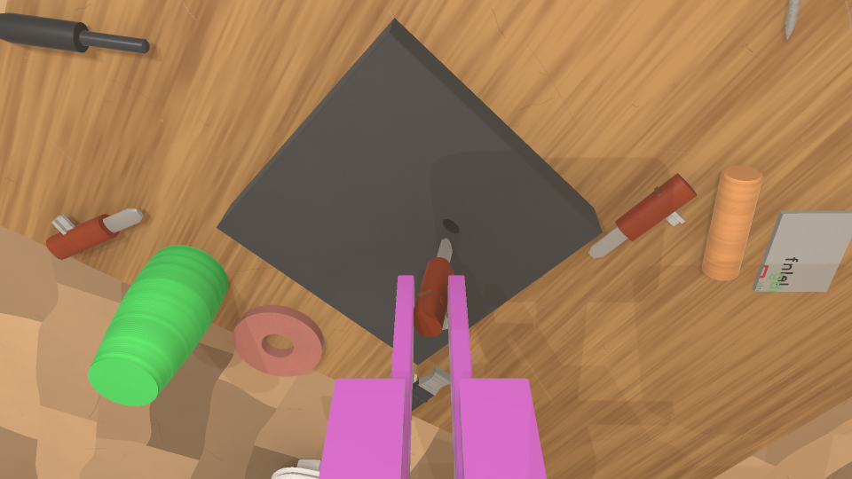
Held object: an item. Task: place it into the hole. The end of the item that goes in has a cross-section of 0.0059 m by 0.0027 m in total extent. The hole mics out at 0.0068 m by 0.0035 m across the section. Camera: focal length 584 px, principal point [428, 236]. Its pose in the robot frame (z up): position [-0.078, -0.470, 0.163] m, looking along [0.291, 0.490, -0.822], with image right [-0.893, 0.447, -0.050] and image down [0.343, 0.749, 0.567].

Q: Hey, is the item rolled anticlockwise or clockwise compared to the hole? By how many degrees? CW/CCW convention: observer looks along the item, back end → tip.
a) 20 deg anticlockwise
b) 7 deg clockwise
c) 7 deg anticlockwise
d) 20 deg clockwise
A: d
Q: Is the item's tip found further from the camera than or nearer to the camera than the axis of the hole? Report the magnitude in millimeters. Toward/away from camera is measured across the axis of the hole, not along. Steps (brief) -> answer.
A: Tip at [447, 242], hole at [451, 226]
Gap along the axis ≈ 0.3 mm
Pushed straight in, it lands at [447, 242]
Its miss has a component of 15.7 px further from the camera
Scale that way ≈ 2.68 px/mm
Offset = 15.7 / 2.68 = 5.9 mm
Answer: Further, 5.9 mm
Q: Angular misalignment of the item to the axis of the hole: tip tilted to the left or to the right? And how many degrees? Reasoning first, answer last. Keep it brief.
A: Tip at [447, 242]
30 mm back along its center line: [431, 306]
If it were straight, that would be at [445, 307]
The difference has a component of 14.3 px to the left
At about 3.73 px/mm, that's 14.3 / 3.73 = 3.8 mm
Its back end leans asin(3.8 / 30) = 7° that way, so its tip points to the right
Answer: Right, 7 deg
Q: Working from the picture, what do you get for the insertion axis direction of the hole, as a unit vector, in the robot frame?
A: [0.00, 0.00, -1.00]
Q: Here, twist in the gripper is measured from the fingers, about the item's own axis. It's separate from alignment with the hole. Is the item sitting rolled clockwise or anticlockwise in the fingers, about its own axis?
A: Anticlockwise
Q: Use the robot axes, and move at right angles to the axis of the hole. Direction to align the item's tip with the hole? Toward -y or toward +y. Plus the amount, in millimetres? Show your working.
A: Move to the right ≈ 0.8 mm, along [-0.89, 0.46, 0.00]
Move further from the camera ≈ -5.9 mm, along [0.46, 0.89, 0.00]
y: 0.8 × 0.46 + -5.9 × 0.89 = -4.9 mm
Answer: -y, 4.9 mm
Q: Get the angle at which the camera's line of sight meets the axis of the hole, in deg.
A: 34 deg
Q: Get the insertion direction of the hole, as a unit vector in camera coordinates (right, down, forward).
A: [0.05, -0.57, 0.82]
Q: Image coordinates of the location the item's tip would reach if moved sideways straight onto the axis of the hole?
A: [450, 226]
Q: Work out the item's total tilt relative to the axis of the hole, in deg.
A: 7 deg
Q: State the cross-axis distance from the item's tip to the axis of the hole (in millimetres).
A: 5.9 mm
